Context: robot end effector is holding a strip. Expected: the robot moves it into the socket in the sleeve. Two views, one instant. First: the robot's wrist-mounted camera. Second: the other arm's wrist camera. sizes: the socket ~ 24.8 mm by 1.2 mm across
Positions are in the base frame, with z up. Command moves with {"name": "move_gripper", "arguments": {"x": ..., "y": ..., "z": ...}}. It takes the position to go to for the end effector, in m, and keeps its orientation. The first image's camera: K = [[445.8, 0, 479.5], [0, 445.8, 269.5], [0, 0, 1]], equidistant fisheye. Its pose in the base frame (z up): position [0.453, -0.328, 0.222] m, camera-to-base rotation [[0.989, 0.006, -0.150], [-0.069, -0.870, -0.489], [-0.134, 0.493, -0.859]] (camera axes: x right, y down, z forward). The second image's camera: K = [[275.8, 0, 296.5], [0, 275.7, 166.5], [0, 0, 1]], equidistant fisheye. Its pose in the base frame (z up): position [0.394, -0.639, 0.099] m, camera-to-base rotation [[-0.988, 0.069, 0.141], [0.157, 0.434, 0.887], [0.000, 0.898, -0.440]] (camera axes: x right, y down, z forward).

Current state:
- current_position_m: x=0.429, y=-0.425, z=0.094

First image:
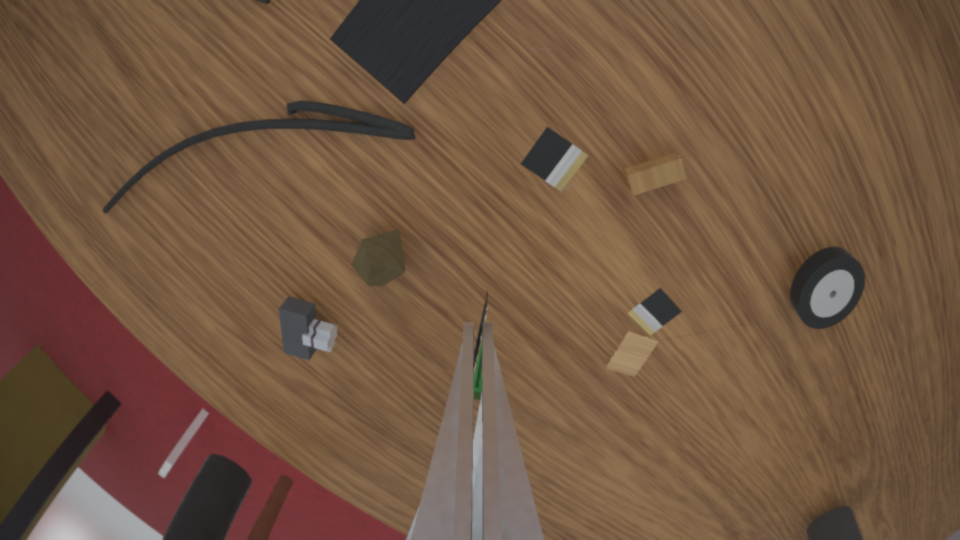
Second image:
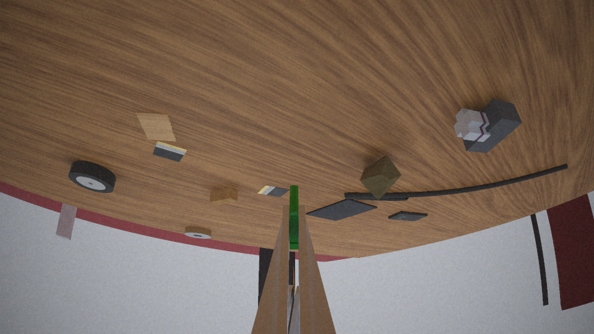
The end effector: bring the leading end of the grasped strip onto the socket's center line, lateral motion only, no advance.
{"name": "move_gripper", "arguments": {"x": 0.430, "y": -0.423, "z": 0.091}}
